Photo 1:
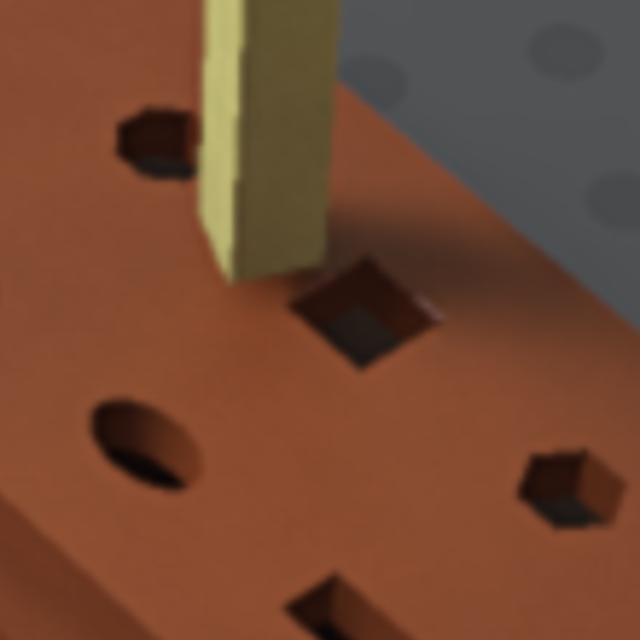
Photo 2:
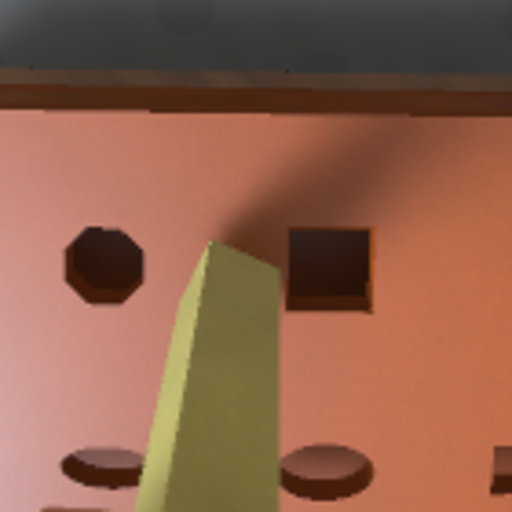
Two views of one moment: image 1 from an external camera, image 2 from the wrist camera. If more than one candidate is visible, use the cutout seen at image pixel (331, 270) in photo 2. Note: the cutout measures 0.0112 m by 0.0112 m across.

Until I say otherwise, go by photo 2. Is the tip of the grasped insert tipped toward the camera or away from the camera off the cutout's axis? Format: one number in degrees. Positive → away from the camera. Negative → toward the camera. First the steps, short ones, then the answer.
If it were straight, the grasped insert would be seen about 16° from end-on
It's seen about 20° from end-on
Its back end leans 20 - 16 = 4° away from the camera, so its tip points toward the camera
Final answer: -4
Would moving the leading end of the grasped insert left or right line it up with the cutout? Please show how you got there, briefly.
Tip at [229, 285], cutout at [331, 270]
Gap along the axis ≈ 0.5 mm
Pushed straight in, it lands at [229, 284]
Its miss has a component of 102.0 px left
Scale that way ≈ 7.64 px/mm
Offset = 102.0 / 7.64 = 13.4 mm
Final answer: Right
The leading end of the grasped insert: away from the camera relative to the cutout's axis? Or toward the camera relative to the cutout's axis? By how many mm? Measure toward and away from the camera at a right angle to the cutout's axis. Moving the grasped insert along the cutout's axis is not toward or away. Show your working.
Photo 2: tip at [229, 285], cutout at [331, 270]
Photo 1: tip at [261, 241], cutout at [364, 312]
Let g be the gap along the axis, d the offset away from photo 2's camera, and s the offset to the right in photo 2
s ≈ -13.3 mm
In photo 2 it looks -0.6 mm out along the axis: 0.28 g + 0.95 d + 0.14 s = -0.6
In photo 1 it looks 5.4 mm out along the axis: 0.7 g - 0.57 d - 0.43 s = 5.4
Solving: g = 0.5 mm, d = 1.2 mm
Final answer: 1.2 mm away
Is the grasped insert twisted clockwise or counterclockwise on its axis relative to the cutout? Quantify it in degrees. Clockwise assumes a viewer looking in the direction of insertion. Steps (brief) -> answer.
Across its tip, its midline runs from [198, 271] to [261, 299]
Matched to the cutout, that would run from [195, 284] to [264, 285]
So it's rolled about 24° clockwise
Final answer: 24° clockwise
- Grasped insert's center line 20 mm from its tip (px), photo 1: [268, 99]
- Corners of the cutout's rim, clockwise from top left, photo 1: [285, 304], [366, 256], [442, 320], [361, 369]
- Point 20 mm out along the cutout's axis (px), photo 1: [387, 167]
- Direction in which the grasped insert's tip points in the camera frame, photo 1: [-0.04, 0.56, 0.83]
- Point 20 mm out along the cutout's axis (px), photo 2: [340, 317]
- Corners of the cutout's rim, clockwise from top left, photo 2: [289, 228], [375, 229], [372, 311], [287, 310]
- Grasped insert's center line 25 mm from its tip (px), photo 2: [220, 361]
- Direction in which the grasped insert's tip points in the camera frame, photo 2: [0.02, -0.18, 0.98]
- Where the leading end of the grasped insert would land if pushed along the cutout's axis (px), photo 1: [260, 245]
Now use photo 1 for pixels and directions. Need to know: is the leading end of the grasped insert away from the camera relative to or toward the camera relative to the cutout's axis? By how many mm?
7.2 mm away
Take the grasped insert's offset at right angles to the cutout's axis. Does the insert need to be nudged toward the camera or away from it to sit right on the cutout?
Toward it
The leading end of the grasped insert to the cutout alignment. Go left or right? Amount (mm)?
11.3 mm right
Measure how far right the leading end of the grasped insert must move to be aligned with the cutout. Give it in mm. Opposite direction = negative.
11.3
